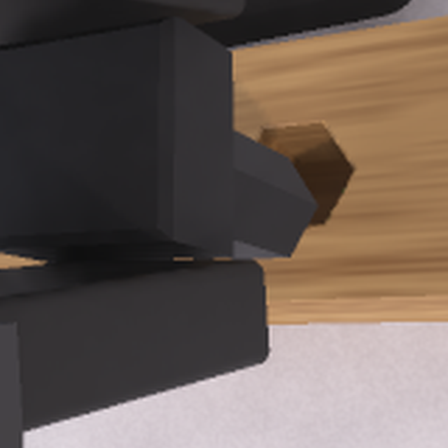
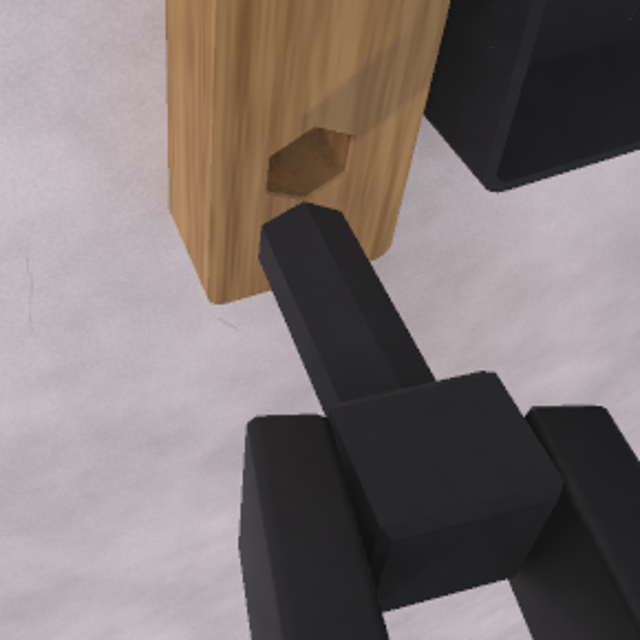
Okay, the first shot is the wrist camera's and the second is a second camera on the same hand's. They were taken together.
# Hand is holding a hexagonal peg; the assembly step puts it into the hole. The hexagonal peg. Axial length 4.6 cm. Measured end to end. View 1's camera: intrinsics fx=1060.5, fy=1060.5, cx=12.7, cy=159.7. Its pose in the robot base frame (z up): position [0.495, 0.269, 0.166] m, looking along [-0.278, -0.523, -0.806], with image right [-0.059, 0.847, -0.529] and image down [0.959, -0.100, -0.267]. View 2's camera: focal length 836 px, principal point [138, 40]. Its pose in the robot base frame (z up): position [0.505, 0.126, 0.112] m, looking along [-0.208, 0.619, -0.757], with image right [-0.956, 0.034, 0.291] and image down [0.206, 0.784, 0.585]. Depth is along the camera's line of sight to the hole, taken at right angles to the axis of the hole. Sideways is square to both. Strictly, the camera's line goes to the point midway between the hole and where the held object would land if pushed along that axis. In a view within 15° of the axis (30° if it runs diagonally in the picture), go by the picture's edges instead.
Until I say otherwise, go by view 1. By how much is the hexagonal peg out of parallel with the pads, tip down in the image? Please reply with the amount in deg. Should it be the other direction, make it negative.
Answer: 11
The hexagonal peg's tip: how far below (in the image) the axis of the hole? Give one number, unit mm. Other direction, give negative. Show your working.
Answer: Tip at [263, 209], hole at [292, 174]
Gap along the axis ≈ 11.7 mm
Pushed straight in, it lands at [293, 229]
Its miss has a component of 54.9 px down in the image
Scale that way ≈ 7.22 px/mm
Offset = 54.9 / 7.22 = 7.6 mm
=> 7.6
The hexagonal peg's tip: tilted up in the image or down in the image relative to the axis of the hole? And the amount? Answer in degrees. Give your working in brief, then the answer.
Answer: Tip at [263, 209]
30 mm back along its center line: [150, 165]
If it were straight, that would be at [162, 141]
The difference has a component of 21.1 px down in the image
At about 9.38 px/mm, that's 21.1 / 9.38 = 2.2 mm
Its tail end leans asin(2.2 / 30) = 4° that way, so its tip points up in the image
=> 4 deg up
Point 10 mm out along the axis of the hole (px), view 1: [267, 154]
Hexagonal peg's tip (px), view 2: [298, 232]
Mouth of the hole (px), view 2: [310, 165]
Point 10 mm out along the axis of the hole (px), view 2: [339, 211]
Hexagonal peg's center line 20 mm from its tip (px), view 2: [355, 348]
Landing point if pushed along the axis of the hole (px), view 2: [266, 176]
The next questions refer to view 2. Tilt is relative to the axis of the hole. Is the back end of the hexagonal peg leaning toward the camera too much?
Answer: Yes
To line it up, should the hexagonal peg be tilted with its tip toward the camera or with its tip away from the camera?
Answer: Tilt it 4° with its tip toward the camera.
